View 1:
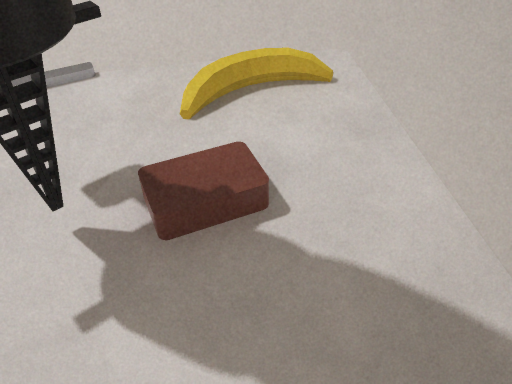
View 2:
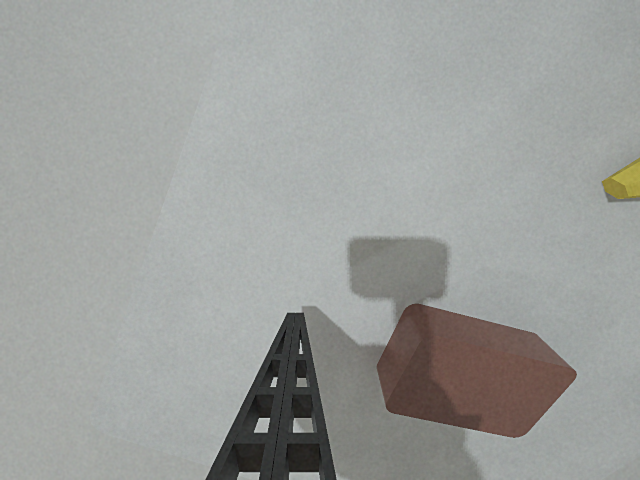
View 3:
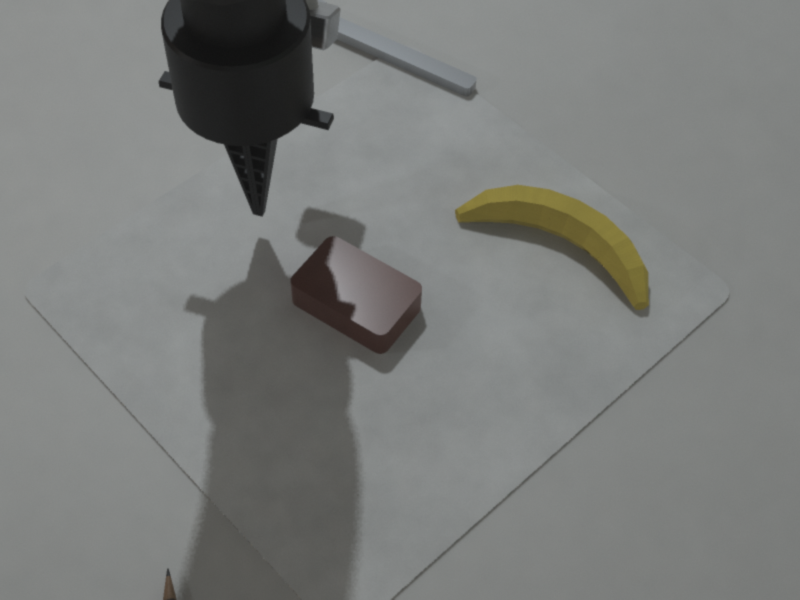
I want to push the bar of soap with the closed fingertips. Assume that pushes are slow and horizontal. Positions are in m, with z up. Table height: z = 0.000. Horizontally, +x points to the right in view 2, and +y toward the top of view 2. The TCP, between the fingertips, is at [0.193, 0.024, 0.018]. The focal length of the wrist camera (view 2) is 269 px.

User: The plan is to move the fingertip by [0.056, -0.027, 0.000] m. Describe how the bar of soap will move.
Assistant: It slides along with almost no turn.

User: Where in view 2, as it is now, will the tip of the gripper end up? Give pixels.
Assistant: [418, 364]

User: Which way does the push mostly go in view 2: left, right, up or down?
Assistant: right

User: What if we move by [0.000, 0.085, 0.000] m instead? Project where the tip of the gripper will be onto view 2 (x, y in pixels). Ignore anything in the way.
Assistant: [286, 89]
